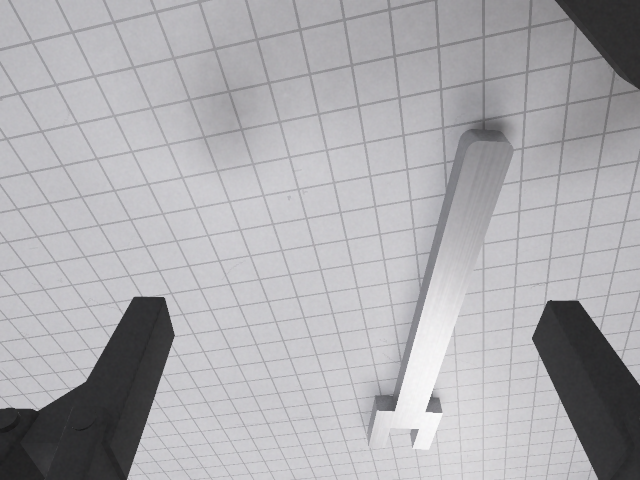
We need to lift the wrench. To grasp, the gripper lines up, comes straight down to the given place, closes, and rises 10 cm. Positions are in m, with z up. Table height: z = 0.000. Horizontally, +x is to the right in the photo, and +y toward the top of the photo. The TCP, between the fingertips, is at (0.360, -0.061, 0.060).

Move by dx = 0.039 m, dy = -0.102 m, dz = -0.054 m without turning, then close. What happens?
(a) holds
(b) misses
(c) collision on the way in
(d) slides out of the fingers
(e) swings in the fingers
a

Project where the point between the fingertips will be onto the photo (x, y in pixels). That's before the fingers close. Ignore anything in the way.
(419, 382)

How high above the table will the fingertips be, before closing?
0.006 m
